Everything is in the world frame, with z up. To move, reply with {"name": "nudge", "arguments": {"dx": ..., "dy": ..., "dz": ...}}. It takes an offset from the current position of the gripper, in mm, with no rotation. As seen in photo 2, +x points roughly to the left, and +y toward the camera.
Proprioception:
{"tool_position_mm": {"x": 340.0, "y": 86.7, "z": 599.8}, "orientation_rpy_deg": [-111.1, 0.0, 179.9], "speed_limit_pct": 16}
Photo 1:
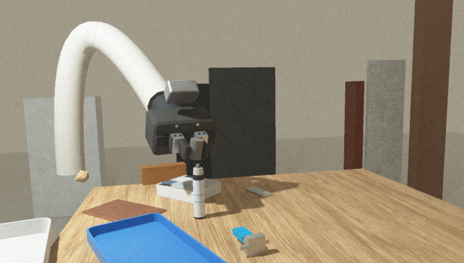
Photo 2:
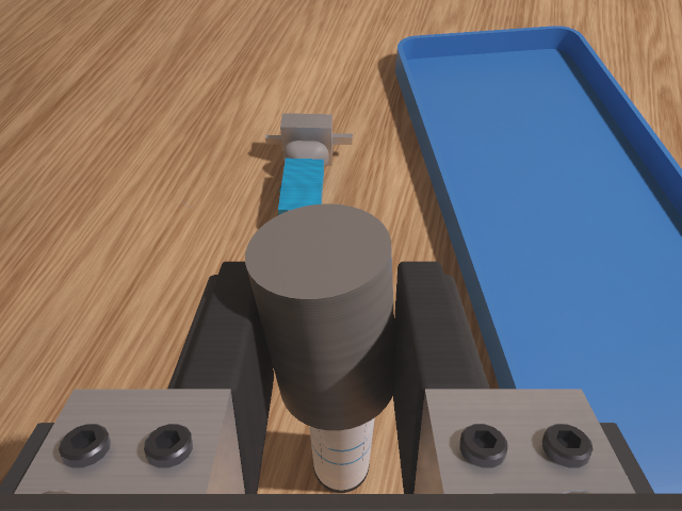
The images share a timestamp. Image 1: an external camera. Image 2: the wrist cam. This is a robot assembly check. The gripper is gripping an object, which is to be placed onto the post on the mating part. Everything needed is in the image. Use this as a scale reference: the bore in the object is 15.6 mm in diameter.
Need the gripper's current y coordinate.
86.7 mm
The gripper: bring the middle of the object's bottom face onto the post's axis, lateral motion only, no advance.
{"name": "nudge", "arguments": {"dx": -0.7, "dy": -13.6, "dz": 0.0}}
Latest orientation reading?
[-111.1, 0.0, 179.9]
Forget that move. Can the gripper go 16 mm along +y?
{"name": "nudge", "arguments": {"dx": 0.0, "dy": 16.0, "dz": 0.0}}
